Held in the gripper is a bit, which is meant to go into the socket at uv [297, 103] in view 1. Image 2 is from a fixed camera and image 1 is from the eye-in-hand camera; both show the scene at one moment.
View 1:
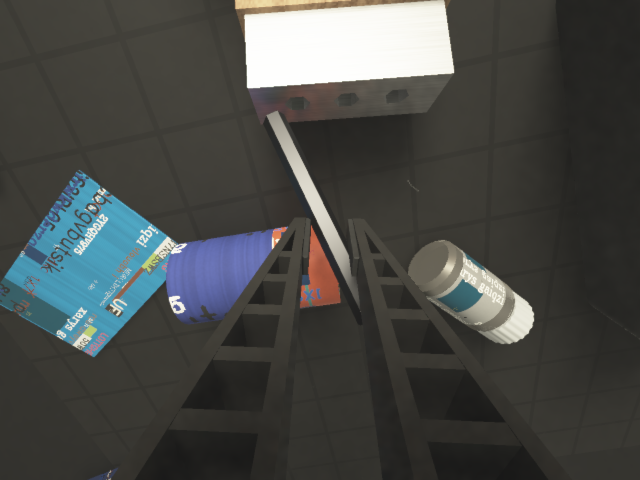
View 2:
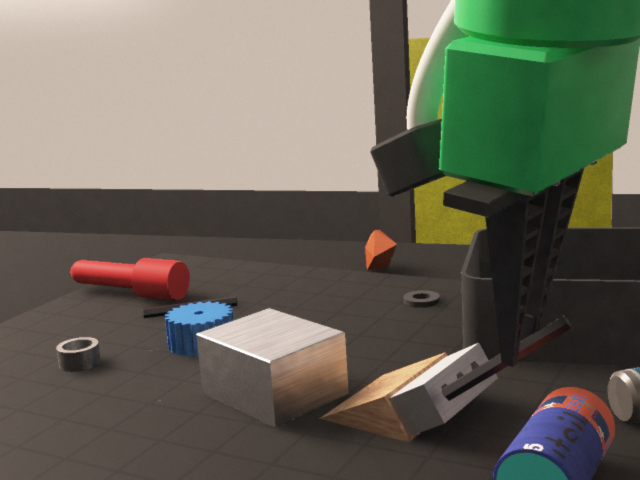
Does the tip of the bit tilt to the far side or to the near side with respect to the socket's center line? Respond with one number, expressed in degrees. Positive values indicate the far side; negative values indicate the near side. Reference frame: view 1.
7

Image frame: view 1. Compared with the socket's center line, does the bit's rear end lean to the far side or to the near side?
near side

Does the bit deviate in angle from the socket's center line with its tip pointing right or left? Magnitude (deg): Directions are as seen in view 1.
left, 20°

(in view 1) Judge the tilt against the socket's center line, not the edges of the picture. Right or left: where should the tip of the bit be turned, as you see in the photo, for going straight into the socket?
right

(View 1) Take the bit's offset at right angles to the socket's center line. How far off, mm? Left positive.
7.6 mm

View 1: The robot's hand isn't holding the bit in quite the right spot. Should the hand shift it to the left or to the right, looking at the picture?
It should shift it to the right.
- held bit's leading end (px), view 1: (273, 117)
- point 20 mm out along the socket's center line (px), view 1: (301, 166)
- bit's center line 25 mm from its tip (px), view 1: (307, 188)
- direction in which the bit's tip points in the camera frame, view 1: [-0.41, -0.89, 0.21]
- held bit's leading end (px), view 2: (445, 394)
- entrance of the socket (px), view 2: (446, 391)
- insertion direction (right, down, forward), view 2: [-0.66, 0.41, 0.63]
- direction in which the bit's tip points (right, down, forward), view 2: [-0.78, 0.55, 0.30]
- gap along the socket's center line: 4.0 mm
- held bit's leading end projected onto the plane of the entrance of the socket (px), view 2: (439, 397)
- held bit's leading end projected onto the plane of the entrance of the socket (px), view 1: (272, 105)

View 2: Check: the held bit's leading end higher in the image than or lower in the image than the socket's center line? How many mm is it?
lower, 1.3 mm

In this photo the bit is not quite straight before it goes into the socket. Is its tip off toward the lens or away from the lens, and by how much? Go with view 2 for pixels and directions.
Toward the lens, 20°
